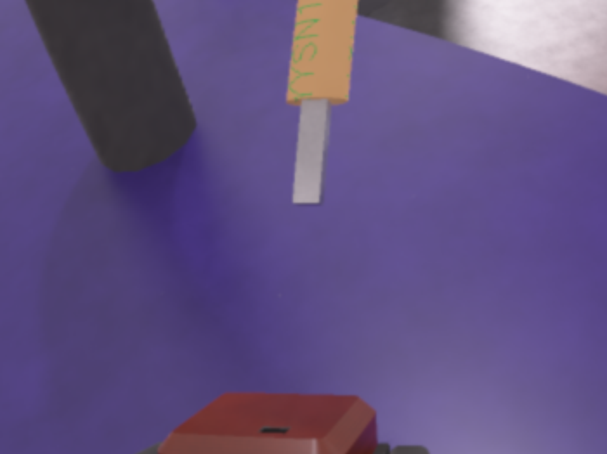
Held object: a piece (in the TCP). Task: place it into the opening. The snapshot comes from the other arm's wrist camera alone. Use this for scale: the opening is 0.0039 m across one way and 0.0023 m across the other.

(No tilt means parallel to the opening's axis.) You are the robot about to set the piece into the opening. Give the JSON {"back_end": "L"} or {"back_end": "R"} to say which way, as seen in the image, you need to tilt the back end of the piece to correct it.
{"back_end": "L"}
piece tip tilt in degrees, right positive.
-7
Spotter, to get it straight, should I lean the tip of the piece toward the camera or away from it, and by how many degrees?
Away from the camera, 13°
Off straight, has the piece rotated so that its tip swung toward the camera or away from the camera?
Toward the camera
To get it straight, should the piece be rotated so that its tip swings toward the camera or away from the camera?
Away from the camera
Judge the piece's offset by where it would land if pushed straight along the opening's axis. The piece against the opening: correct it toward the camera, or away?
toward the camera
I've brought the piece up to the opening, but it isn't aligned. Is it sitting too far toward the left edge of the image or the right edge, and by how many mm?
The right edge, 6.7 mm
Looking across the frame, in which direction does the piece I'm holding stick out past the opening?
To the right.
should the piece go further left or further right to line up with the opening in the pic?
further left
